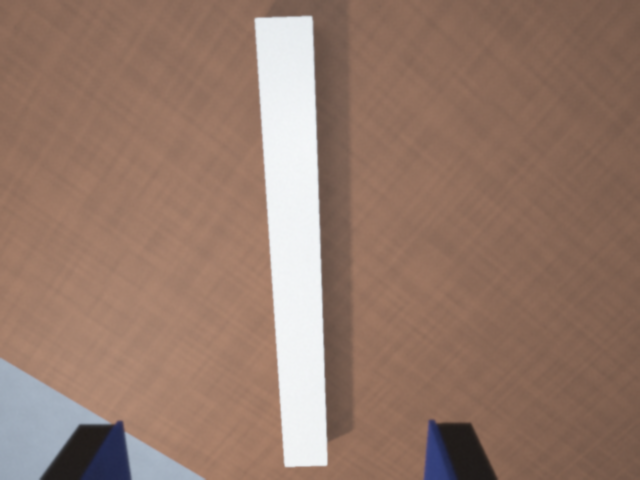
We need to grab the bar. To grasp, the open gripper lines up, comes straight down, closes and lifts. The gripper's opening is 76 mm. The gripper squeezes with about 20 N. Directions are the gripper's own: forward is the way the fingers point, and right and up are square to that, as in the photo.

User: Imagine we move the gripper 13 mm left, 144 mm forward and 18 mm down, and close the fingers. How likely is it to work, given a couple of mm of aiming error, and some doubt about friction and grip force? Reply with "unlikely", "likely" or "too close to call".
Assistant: unlikely

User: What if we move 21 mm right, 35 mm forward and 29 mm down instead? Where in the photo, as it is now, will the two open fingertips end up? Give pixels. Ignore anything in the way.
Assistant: (238, 446) and (457, 445)

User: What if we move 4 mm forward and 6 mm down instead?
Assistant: (137, 460) and (420, 459)
